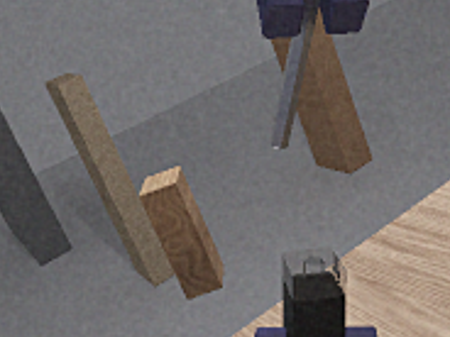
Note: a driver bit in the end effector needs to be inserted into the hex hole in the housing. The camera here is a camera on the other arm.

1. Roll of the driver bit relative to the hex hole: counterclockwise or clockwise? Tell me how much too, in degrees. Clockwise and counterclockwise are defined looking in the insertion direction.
Hard to tell from this view: somewhere between 20 degrees clockwise and 39 degrees counterclockwise. I'd look again from closer, or from another side.
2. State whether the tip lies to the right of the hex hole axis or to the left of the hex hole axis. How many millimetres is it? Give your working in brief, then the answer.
Tip at [278, 145], hex hole at [313, 260]
Gap along the axis ≈ 28.4 mm
Pushed straight in, it lands at [278, 265]
Its miss has a component of 35.1 px left
Scale that way ≈ 4.37 px/mm
Offset = 35.1 / 4.37 = 8.0 mm
=> Left, 8.0 mm
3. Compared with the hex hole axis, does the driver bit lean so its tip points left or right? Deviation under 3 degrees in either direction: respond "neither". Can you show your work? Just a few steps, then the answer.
Tip at [278, 145]
30 mm back along its center line: [306, 14]
If it were straight, that would be at [277, 5]
The difference has a component of 29.0 px right
At about 4.95 px/mm, that's 29.0 / 4.95 = 5.9 mm
Its back end leans asin(5.9 / 30) = 11° that way, so its tip points left
=> Left
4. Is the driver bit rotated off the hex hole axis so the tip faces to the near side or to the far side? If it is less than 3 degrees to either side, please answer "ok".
Far side
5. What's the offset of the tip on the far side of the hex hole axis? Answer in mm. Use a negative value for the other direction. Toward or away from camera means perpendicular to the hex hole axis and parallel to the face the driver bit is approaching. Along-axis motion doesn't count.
-2.8
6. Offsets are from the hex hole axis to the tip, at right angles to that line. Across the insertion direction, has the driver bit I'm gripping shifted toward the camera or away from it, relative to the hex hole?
It has shifted toward the camera.
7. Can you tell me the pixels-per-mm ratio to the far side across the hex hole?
1.9
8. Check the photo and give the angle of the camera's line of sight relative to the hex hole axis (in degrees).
65 degrees
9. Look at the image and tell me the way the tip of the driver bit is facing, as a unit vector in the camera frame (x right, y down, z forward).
[-0.21, 0.88, 0.42]
